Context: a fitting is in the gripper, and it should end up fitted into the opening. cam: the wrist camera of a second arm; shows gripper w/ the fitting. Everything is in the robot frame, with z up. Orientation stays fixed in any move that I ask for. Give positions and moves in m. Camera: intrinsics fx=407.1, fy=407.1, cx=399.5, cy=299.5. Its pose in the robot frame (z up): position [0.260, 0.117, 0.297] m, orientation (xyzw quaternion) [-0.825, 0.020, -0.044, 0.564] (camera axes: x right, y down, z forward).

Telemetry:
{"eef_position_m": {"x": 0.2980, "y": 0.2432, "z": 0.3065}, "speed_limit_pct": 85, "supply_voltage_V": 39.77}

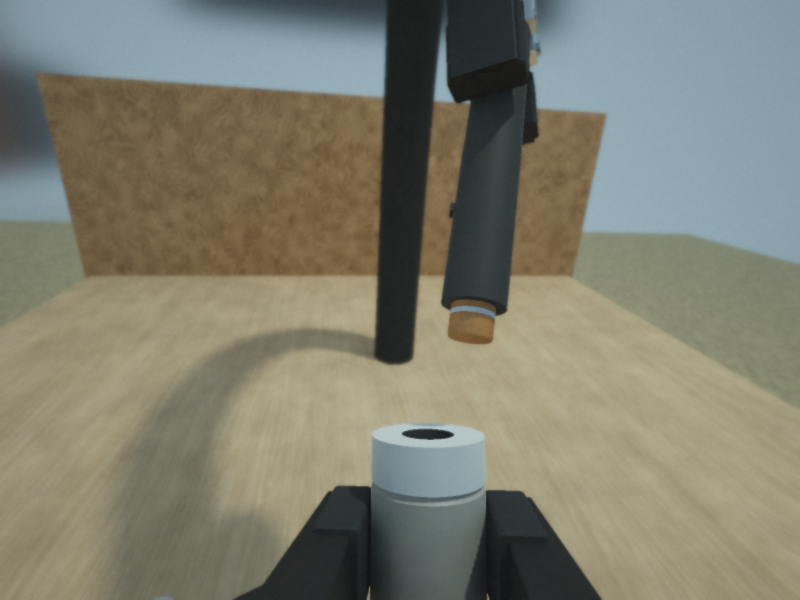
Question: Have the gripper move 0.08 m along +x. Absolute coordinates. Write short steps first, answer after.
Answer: Now at {"x": 0.2980, "y": 0.2432, "z": 0.3065}
Move by {"x": 0.0800, "y": 0.0000, "z": 0.0000}
x: 0.2980 + 0.0800 = 0.3780
y: 0.2432 + 0.0000 = 0.2432
z: 0.3065 + 0.0000 = 0.3065
Answer: {"x": 0.3780, "y": 0.2432, "z": 0.3065}
